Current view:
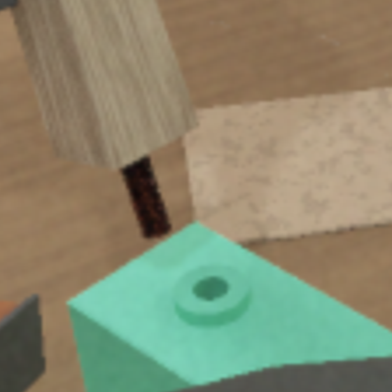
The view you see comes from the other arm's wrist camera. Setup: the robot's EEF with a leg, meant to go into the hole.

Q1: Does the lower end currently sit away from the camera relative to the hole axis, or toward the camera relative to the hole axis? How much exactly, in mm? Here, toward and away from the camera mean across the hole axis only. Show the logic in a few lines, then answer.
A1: Lower end at (157, 232), hole at (211, 288)
Gap along the axis ≈ 6.0 mm
Pushed straight in, it lands at (160, 256)
Its miss has a component of 38.9 px away from the camera
Scale that way ≈ 3.3 px/mm
Offset = 38.9 / 3.3 = 11.8 mm
=> 11.8 mm away
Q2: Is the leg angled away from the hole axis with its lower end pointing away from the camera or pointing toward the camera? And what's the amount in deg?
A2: 14° toward
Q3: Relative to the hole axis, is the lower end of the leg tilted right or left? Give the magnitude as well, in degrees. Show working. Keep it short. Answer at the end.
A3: Lower end at (157, 232)
30 mm back along its center line: (110, 88)
If it were straight, that would be at (137, 100)
The difference has a component of 26.6 px left
At about 5.78 px/mm, that's 26.6 / 5.78 = 4.6 mm
Its tail end leans asin(4.6 / 30) = 9° that way, so its lower end points right
=> 9° right
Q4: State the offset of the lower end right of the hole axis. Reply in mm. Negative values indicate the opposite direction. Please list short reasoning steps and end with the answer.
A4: Lower end at (157, 232), hole at (211, 288)
Gap along the axis ≈ 6.0 mm
Pushed straight in, it lands at (160, 256)
Its miss has a component of 45.5 px left
Scale that way ≈ 5.37 px/mm
Offset = 45.5 / 5.37 = 8.5 mm
=> -8.5
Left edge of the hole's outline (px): (192, 291)
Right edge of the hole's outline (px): (229, 285)
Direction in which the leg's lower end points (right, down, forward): [0.17, 0.90, 0.41]
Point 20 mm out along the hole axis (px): (200, 204)
